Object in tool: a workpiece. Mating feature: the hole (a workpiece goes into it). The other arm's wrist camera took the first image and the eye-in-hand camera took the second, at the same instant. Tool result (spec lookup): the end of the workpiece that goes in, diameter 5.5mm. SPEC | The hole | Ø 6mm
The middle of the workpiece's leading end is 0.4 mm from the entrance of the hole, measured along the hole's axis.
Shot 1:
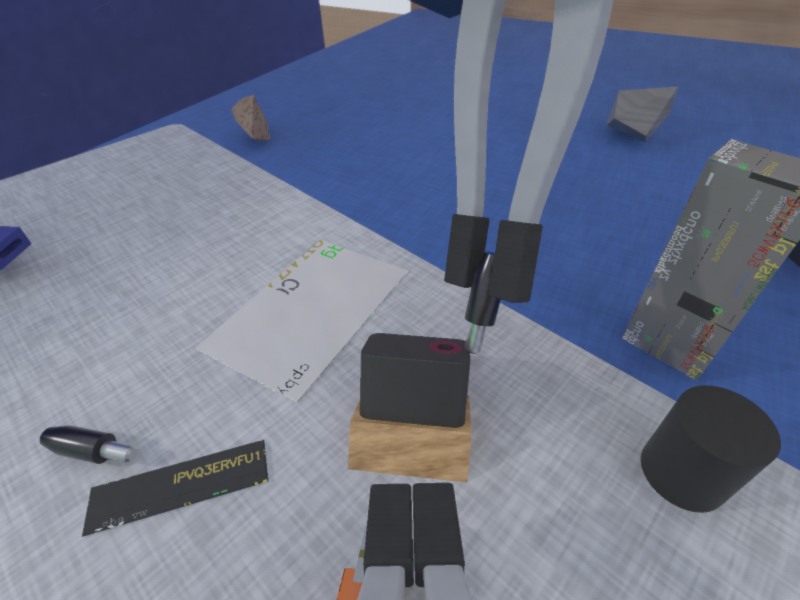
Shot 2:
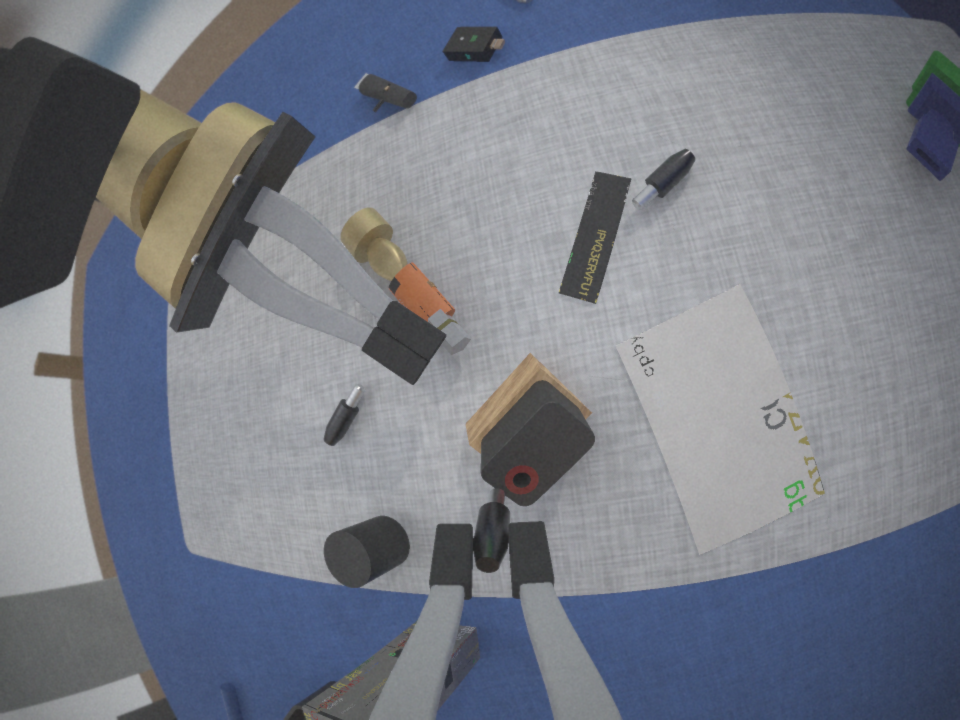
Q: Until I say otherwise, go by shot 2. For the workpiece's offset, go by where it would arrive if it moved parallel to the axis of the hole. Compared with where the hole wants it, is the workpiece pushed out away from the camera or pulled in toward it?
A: Pushed out

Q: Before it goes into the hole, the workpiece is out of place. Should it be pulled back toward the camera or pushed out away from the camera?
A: Pulled back

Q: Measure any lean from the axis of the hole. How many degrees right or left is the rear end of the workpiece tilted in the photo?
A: 6° left.

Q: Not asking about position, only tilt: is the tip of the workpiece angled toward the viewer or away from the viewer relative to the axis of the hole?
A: toward

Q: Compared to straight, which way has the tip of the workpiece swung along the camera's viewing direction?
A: Toward the camera

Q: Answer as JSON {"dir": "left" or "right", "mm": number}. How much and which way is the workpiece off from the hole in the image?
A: {"dir": "left", "mm": 8.5}

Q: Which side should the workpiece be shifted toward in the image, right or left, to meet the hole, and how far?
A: Right, 8.5 mm
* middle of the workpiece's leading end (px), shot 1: (472, 351)
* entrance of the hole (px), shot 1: (445, 347)
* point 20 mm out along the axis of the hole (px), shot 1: (449, 290)
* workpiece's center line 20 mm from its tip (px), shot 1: (485, 294)
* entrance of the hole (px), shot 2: (521, 480)
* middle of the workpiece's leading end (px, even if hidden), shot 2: (497, 493)
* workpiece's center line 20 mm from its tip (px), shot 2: (491, 533)
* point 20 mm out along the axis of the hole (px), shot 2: (527, 514)
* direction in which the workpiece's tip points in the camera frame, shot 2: [0.11, -0.32, 0.94]
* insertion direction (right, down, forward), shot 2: [0.01, -0.25, 0.97]
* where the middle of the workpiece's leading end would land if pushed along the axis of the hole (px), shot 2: (497, 492)
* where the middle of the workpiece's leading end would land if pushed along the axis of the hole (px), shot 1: (472, 352)
